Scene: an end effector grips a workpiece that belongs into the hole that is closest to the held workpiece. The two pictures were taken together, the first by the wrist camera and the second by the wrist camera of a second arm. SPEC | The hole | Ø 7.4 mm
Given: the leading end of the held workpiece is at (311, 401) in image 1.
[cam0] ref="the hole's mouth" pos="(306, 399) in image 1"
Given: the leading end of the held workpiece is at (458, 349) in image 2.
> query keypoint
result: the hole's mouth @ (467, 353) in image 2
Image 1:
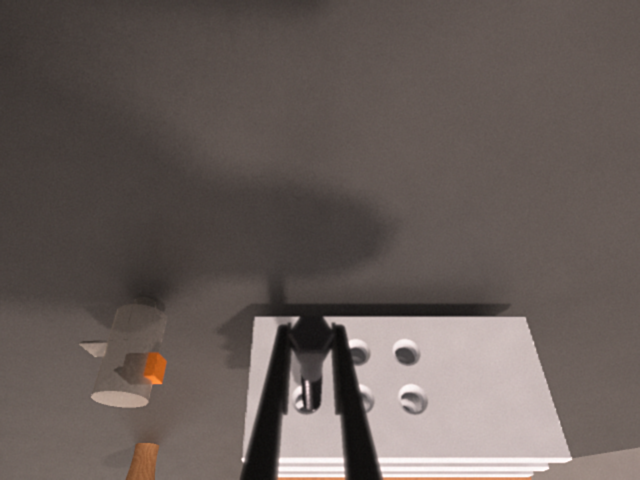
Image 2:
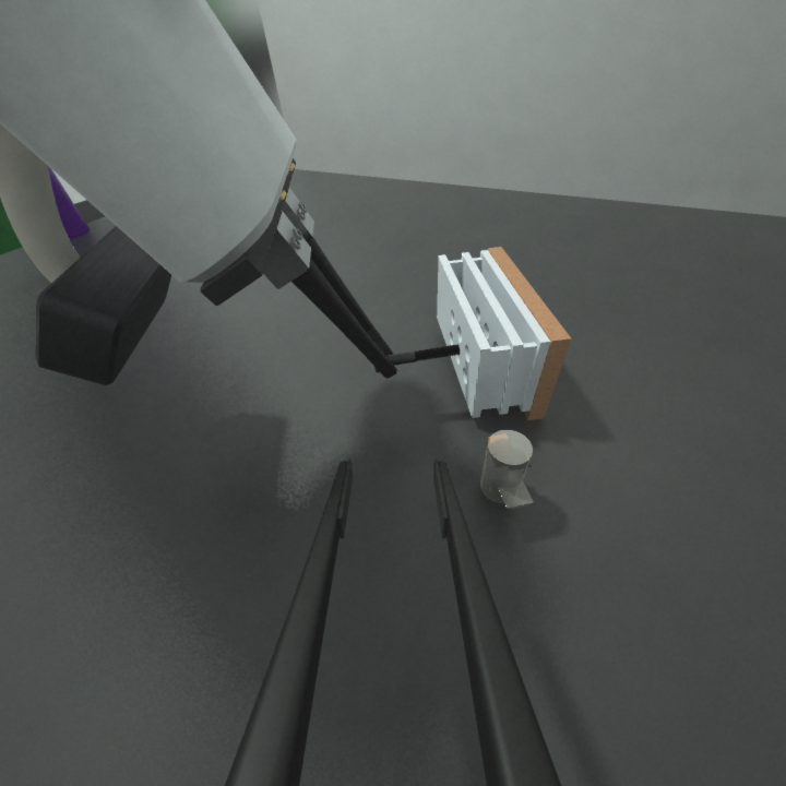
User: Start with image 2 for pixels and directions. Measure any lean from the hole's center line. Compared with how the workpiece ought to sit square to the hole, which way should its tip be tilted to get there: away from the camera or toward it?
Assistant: Away from the camera

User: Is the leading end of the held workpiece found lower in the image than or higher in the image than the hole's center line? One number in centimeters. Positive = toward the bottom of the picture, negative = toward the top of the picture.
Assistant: -0.27

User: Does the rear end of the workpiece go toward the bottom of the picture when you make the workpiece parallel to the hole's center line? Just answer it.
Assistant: no

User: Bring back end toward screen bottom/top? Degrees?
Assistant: Toward screen top, 2°

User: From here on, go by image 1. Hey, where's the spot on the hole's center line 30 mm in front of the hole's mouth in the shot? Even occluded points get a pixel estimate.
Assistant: (305, 364)

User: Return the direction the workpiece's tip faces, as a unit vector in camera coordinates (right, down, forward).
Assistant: [0.00, 0.63, 0.77]

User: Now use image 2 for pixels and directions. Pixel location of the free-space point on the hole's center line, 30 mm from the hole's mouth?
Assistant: (410, 360)

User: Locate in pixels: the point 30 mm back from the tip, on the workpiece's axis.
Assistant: (402, 358)

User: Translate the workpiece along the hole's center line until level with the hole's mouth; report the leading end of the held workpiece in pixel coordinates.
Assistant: (466, 348)

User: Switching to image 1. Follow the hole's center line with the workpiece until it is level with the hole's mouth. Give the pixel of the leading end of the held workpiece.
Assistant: (311, 405)

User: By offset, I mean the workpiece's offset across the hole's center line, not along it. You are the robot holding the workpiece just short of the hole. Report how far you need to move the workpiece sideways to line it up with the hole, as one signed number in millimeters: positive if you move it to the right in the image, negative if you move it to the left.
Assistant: -1.7 mm

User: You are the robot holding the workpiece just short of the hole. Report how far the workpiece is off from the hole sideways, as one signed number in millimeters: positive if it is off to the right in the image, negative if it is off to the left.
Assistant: +1.7 mm
